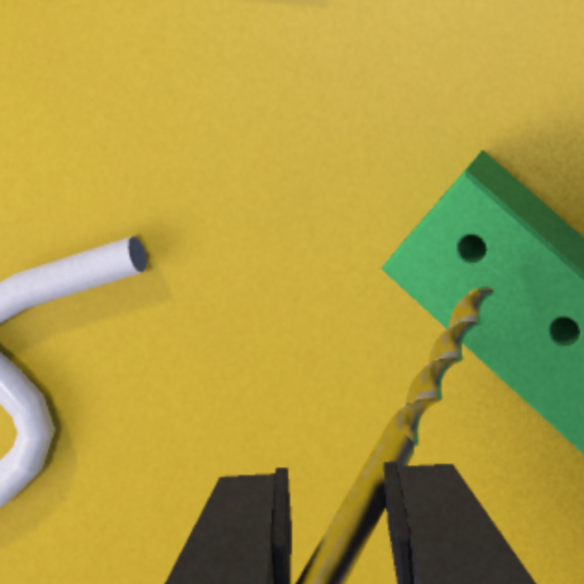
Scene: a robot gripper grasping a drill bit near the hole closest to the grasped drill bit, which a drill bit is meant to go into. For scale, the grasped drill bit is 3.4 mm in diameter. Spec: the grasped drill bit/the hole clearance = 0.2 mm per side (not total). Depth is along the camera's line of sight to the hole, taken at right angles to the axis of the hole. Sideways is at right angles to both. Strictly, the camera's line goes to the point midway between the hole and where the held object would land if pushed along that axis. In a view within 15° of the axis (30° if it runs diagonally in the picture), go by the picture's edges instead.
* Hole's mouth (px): (472, 248)
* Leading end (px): (480, 293)
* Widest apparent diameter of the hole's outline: 29 px
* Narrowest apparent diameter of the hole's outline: 27 px
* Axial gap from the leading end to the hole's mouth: 21.7 mm
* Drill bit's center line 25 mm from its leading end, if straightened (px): (446, 362)
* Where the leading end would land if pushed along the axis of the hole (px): (501, 249)

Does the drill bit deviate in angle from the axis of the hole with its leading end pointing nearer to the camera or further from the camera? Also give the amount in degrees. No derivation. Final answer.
Nearer, 11 degrees

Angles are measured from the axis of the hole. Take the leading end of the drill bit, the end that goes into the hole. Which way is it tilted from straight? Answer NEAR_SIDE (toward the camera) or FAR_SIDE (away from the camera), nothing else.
NEAR_SIDE

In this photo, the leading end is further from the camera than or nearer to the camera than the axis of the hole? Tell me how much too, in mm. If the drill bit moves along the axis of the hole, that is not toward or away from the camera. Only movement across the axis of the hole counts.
Nearer, 2.0 mm

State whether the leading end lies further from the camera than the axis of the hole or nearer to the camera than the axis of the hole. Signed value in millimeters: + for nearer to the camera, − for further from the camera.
2.0
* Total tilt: 11 degrees
